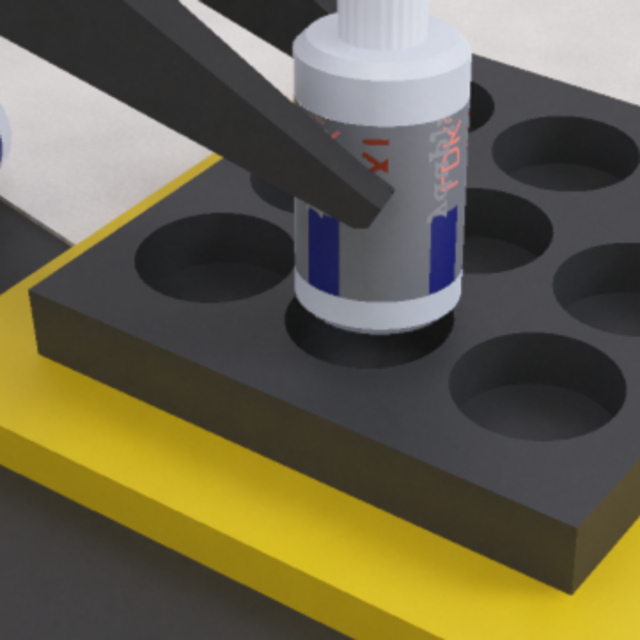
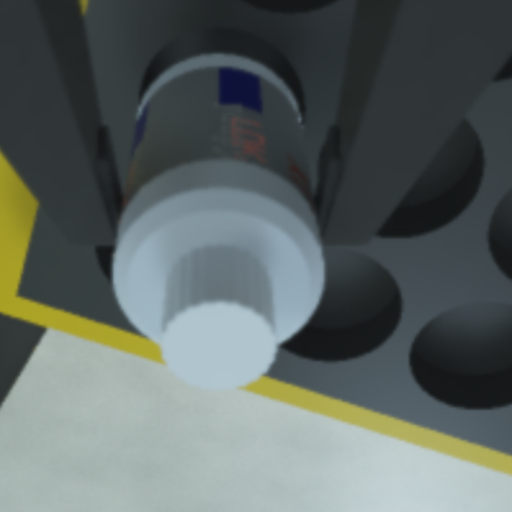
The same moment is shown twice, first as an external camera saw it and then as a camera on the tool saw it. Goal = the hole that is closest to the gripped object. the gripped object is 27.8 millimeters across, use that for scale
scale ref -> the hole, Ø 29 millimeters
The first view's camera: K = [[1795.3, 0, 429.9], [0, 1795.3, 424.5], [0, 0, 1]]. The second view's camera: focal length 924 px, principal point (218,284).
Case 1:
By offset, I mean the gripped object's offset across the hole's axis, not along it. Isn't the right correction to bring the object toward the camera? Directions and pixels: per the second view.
Yes
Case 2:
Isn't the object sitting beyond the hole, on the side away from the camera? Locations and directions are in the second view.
Yes
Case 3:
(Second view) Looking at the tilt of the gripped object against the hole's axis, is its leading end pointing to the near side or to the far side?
far side
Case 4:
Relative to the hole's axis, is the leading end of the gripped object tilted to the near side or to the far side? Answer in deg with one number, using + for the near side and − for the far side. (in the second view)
-2
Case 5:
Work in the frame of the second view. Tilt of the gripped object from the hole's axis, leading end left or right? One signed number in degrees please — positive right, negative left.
-6
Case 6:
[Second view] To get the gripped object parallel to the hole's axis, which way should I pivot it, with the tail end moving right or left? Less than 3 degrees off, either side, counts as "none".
left
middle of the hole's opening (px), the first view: (369,317)
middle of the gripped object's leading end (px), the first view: (378,299)
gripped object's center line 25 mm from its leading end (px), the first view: (380,162)
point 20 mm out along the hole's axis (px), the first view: (368,217)
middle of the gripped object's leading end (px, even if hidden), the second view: (218,126)
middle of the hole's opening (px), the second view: (221,107)
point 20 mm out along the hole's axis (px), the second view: (207,164)
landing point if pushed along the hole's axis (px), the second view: (221,116)
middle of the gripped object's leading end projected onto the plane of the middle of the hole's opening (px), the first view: (378,319)
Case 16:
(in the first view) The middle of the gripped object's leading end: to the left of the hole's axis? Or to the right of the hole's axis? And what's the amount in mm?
1.5 mm right
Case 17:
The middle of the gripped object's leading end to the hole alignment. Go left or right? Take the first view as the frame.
left
